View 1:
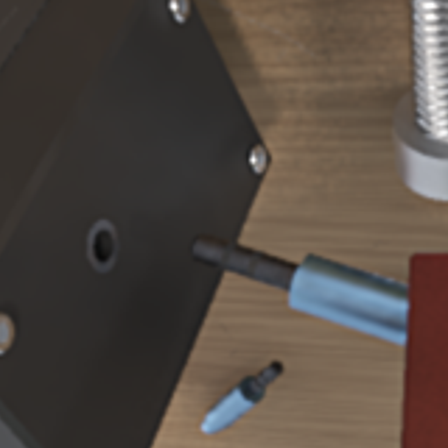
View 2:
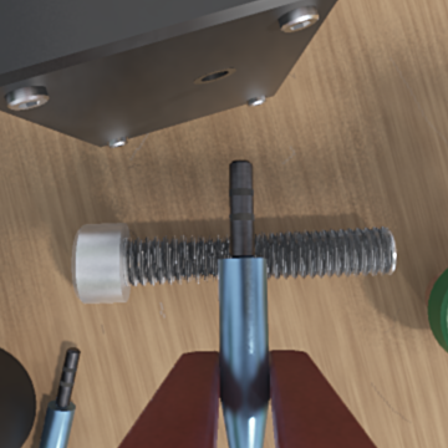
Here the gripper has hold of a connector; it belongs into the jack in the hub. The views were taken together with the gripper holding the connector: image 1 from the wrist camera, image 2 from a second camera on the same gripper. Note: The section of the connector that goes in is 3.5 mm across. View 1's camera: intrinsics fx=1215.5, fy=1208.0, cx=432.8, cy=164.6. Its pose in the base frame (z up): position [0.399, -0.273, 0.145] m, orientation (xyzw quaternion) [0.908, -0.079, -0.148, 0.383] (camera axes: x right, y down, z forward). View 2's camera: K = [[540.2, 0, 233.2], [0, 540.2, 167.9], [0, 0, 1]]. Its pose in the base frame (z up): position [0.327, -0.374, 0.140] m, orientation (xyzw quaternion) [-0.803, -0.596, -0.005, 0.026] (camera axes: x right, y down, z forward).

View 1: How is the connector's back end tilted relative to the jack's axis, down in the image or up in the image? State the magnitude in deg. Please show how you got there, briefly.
Tip at (196, 245)
20 mm back along its center line: (349, 296)
If it were straight, that would be at (350, 243)
The difference has a component of 53.1 px down in the image
At about 8.7 px/mm, that's 53.1 / 8.7 = 6.1 mm
Its back end leans asin(6.1 / 20) = 18° that way, so its tip points up in the image
Answer: Down, 18°
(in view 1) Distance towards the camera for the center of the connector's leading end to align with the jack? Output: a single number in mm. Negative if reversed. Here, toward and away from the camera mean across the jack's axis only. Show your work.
View 1: tip at (196, 245), jack at (103, 246)
View 2: tip at (240, 161), jack at (214, 75)
Let g be the gap along the axis, d the offset away from view 1's camera, and s the offset downward in view 1
s ≈ 0.0 mm
In view 1 it looks 10.7 mm out along the axis: 0.82 g + 0.57 d = 10.7
In view 2 it looks 0.0 mm across the axis (right is positive): -0.8 d - 0.6 s = 0.0
Solving: g = 13.0 mm, d = 0.0 mm
Answer: 0.0
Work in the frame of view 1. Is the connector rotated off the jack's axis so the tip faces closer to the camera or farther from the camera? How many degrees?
Closer, 6°
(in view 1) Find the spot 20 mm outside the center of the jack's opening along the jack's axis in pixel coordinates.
(248, 244)
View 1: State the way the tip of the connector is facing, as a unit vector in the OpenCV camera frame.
[-0.93, -0.28, 0.23]
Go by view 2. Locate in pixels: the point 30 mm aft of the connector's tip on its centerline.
(244, 380)
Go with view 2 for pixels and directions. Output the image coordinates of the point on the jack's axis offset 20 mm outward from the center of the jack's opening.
(254, 207)
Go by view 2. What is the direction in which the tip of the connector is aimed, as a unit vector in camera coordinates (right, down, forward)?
[-0.02, -0.98, 0.20]
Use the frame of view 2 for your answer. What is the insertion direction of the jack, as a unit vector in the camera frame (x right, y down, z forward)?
[-0.29, -0.96, 0.02]
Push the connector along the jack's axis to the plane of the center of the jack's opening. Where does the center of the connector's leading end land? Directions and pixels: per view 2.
(214, 75)
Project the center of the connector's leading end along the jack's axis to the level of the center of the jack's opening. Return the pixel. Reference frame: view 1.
(102, 246)
